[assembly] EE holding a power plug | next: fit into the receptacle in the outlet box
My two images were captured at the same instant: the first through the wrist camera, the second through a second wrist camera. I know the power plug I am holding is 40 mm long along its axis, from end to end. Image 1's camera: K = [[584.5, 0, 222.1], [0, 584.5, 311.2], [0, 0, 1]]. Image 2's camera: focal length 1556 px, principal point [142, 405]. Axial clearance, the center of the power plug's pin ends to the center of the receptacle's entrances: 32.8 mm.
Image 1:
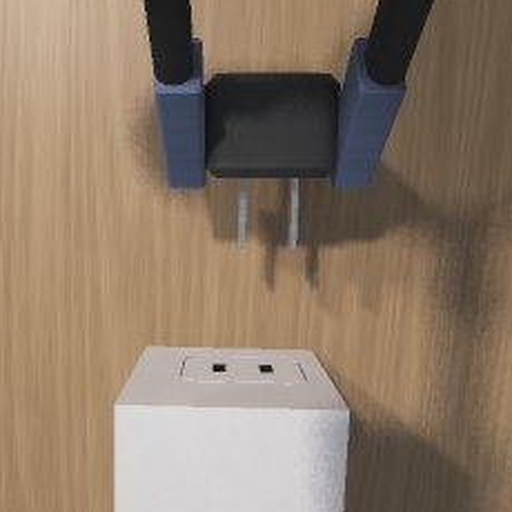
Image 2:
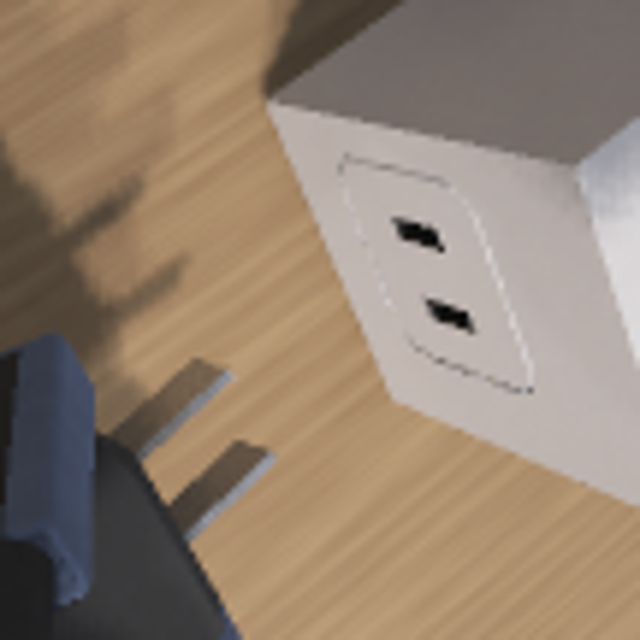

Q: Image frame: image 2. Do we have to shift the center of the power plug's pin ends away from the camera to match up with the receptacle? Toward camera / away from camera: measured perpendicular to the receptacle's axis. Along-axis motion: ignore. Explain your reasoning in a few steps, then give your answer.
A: Image 2: tip at [237, 408], receptacle at [433, 275]
Image 1: tip at [266, 247], receptacle at [242, 368]
Let g be the gap along the axis, d the offset away from image 2's camera, and s the offset downward in image 2
s ≈ -1.9 mm
In image 2 it looks 26.6 mm out along the axis: 0.89 g + 0.45 d = 26.6
In image 1 it looks 5.2 mm across the axis (right is positive): -0.6 d - 0.8 s = 5.2
Solving: g = 33.0 mm, d = -6.1 mm
=> yes

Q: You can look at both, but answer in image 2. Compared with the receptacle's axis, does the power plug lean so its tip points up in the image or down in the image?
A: up
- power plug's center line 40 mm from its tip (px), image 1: [270, 78]
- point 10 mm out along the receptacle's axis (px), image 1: [243, 332]
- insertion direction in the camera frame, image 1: [-0.02, 0.98, 0.17]
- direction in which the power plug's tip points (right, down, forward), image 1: [0.00, 0.96, 0.27]
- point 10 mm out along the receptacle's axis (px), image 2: [375, 321]
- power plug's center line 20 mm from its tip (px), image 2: [114, 521]
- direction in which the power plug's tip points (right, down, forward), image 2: [0.70, -0.63, 0.33]
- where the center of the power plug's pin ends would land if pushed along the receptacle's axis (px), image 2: [442, 249]
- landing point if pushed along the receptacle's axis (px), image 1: [262, 372]

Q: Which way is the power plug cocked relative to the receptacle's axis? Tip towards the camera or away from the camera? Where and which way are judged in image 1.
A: away

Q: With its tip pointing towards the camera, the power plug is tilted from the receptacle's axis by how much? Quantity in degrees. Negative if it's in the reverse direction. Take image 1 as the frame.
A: -6
